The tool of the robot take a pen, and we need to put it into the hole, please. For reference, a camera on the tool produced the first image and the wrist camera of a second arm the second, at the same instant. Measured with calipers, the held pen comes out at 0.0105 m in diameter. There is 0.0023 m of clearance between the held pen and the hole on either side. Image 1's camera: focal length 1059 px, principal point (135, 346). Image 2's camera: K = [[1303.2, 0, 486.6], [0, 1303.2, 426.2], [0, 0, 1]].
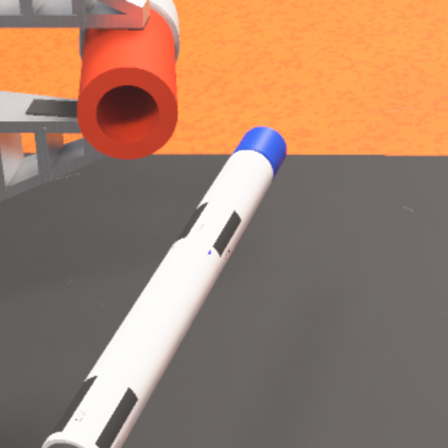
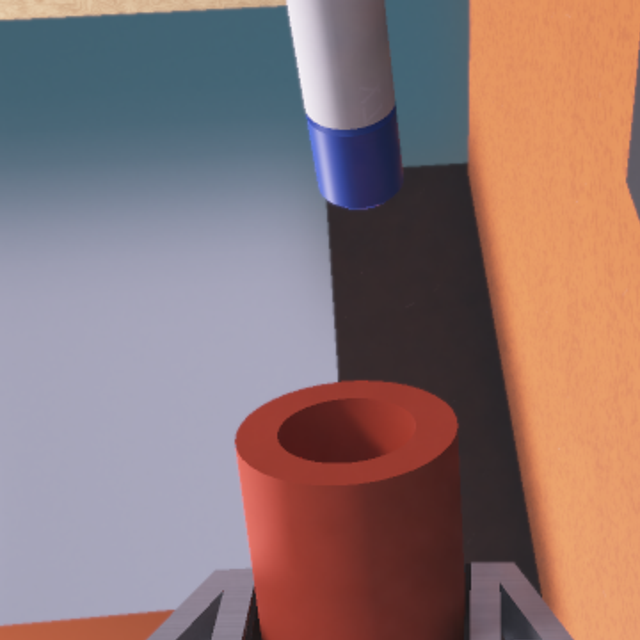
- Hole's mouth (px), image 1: (127, 114)
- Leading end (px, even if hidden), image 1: (265, 146)
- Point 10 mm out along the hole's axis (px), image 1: (127, 134)
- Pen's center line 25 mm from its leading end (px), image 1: (232, 200)
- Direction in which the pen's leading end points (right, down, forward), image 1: [0.36, -0.59, 0.72]
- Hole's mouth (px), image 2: (346, 429)
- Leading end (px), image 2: (362, 187)
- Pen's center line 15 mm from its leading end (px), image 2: (347, 83)
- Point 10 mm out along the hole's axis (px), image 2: (339, 345)
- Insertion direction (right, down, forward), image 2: [0.03, 0.88, 0.47]
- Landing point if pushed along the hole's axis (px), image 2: (372, 316)
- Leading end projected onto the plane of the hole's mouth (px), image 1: (258, 110)
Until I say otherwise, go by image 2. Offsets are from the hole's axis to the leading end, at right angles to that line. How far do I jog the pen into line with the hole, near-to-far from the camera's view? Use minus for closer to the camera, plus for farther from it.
-31 mm
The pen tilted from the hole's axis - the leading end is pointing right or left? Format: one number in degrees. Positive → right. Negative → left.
3
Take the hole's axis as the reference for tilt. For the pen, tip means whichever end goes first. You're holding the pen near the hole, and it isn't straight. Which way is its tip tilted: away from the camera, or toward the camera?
away
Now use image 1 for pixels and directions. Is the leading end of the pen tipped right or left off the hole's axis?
Right
